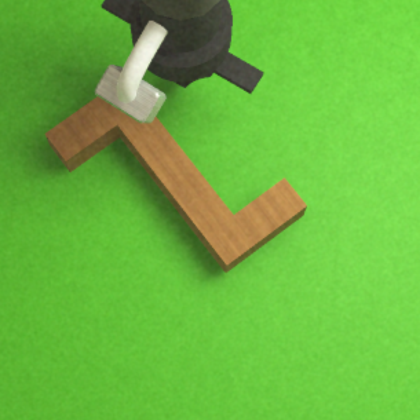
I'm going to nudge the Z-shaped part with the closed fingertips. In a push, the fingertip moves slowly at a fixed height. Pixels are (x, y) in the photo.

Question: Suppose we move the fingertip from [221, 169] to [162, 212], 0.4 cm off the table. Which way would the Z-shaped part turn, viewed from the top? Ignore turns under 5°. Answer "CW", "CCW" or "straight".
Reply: CW
